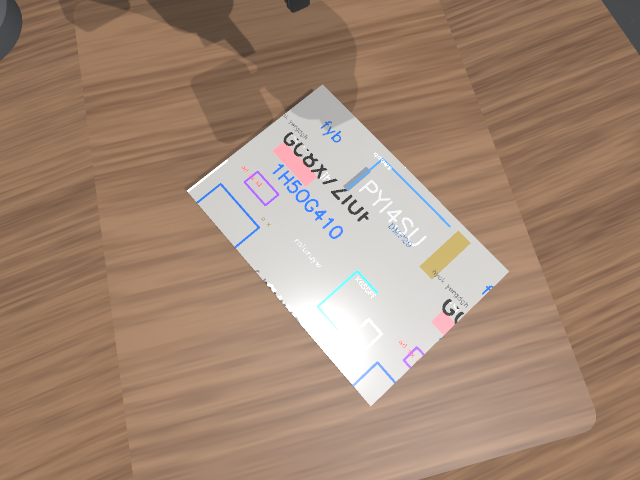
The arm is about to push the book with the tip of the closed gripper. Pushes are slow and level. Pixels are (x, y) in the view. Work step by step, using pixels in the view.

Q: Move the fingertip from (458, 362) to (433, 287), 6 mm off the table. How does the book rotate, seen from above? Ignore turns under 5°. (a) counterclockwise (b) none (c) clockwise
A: Center of mass: (343, 233)
Looking along the push, its line passes 52 mm right of the center of mass.
Pushing on the right turns it counterclockwise.
Answer: a
